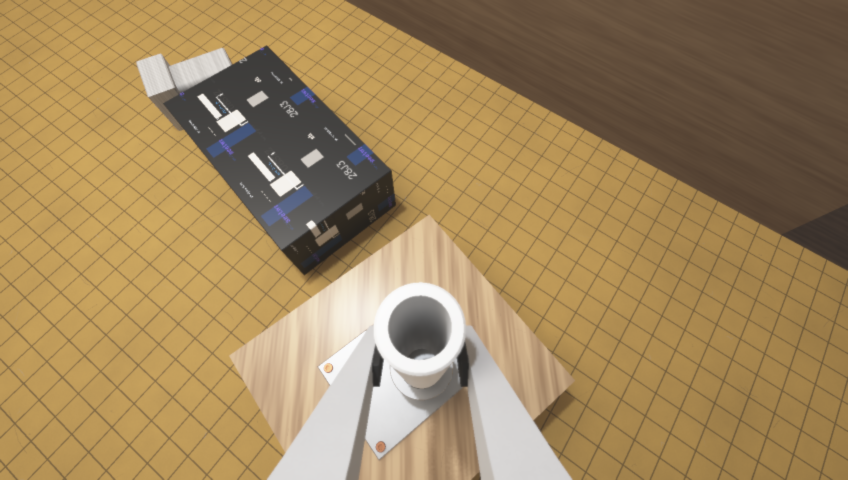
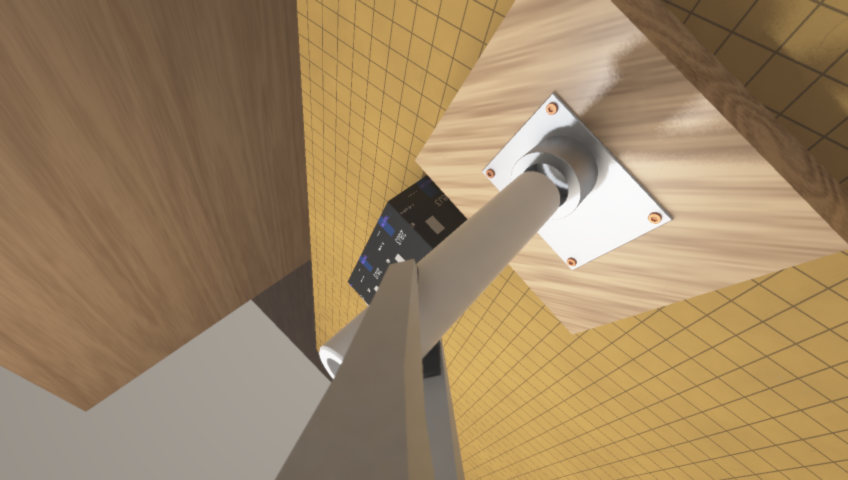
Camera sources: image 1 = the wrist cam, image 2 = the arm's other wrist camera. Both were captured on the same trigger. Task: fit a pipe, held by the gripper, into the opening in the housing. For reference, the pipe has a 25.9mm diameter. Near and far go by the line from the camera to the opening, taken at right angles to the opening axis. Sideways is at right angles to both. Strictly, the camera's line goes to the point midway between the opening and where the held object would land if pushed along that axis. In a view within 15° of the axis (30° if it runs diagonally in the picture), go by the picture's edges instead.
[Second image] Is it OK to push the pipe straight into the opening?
Yes. It's lined up and straight, so slide it straight in.

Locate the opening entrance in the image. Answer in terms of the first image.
x=421, y=366

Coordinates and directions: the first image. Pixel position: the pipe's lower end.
x=421, y=364

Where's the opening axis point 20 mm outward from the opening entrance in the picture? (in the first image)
x=421, y=362

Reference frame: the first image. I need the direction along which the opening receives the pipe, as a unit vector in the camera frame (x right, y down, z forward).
[-0.01, 0.38, 0.93]

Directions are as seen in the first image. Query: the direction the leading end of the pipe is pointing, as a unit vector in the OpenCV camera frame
[-0.01, 0.38, 0.93]

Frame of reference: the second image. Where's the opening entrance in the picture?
x=543, y=187

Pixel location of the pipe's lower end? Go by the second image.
x=535, y=195

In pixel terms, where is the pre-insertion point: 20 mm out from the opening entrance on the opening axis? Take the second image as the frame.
x=524, y=205

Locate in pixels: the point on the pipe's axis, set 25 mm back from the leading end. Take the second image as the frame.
x=509, y=220

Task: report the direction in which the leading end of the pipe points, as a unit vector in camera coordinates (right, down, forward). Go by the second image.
[0.63, -0.53, 0.57]

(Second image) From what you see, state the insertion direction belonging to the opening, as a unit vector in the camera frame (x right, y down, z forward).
[0.63, -0.52, 0.57]

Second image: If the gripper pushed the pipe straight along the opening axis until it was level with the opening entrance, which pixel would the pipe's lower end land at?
x=543, y=187

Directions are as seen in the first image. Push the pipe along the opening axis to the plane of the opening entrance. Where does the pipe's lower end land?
x=421, y=365

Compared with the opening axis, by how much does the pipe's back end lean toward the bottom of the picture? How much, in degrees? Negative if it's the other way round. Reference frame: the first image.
0

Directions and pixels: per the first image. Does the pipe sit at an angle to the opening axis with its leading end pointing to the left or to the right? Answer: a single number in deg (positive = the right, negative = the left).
0
